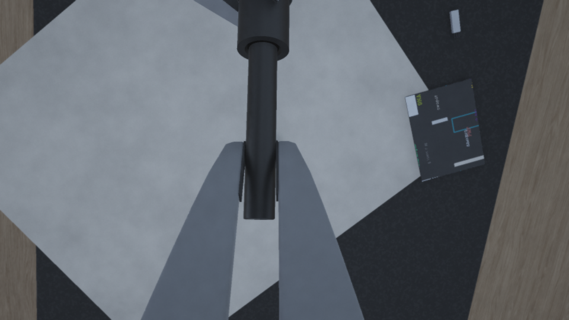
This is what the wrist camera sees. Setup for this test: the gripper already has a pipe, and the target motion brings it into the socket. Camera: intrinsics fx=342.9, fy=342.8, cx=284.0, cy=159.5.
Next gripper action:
Move the pipe 3 mm away from the camera. Then push it straight in.
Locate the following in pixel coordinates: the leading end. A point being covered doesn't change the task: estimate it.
(263, 49)
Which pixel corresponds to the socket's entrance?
(263, 50)
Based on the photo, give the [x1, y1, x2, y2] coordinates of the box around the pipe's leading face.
[248, 42, 277, 56]
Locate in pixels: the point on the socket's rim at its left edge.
(247, 49)
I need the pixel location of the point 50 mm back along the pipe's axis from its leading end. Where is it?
(260, 159)
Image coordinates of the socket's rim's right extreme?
(279, 51)
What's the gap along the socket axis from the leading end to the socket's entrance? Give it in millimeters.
1 mm
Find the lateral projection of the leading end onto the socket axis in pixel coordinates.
(263, 52)
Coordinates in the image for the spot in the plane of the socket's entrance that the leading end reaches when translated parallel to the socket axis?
(263, 47)
